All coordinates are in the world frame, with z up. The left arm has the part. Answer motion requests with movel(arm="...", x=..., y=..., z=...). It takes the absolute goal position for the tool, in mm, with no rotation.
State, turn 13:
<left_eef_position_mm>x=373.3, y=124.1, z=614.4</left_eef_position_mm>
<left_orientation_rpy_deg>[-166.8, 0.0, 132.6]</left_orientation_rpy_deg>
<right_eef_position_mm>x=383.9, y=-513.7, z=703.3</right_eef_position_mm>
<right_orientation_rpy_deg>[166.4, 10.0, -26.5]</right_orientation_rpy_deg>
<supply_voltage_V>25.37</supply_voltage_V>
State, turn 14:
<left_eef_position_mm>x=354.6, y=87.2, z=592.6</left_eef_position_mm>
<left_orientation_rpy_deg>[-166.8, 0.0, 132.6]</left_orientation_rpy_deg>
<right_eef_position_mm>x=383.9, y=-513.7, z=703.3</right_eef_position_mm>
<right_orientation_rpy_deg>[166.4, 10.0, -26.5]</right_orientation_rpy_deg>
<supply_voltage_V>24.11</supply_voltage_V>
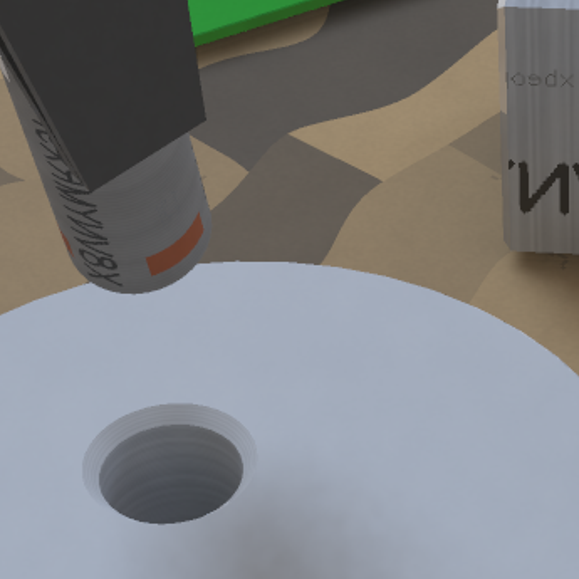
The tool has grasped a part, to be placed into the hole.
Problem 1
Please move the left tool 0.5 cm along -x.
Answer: movel(arm="left", x=349.6, y=87.2, z=592.6)
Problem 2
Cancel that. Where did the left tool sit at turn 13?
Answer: x=373.3, y=124.1, z=614.4
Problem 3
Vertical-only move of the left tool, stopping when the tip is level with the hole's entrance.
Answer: movel(arm="left", x=354.6, y=87.2, z=566.0)
